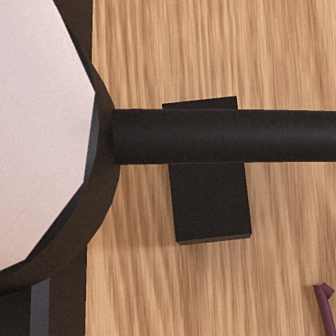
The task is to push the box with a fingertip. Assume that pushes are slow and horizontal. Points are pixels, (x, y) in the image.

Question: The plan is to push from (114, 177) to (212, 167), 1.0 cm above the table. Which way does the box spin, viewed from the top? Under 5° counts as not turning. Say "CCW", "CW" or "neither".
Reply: CW
